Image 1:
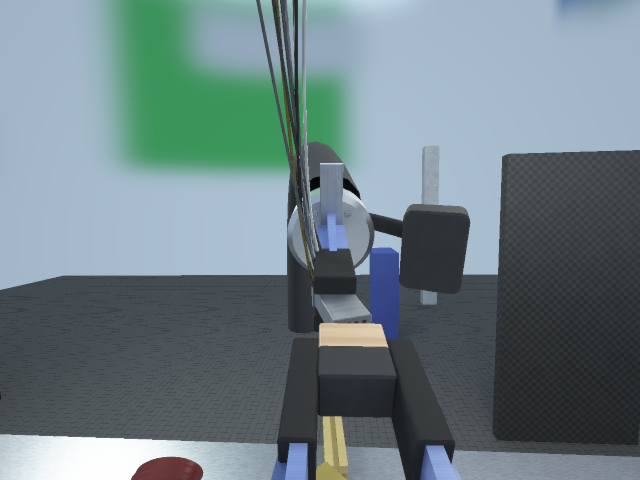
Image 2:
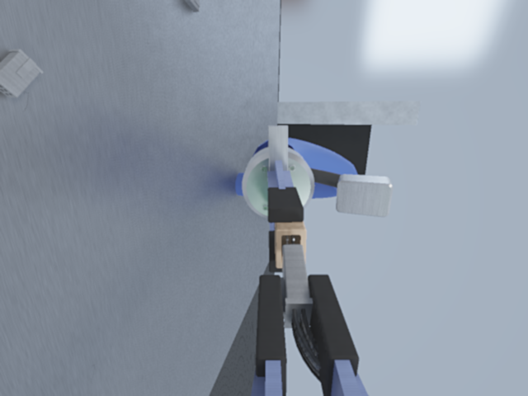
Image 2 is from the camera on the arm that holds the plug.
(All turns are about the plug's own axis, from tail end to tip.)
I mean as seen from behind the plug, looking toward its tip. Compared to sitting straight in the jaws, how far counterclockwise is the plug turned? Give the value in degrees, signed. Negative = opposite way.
0
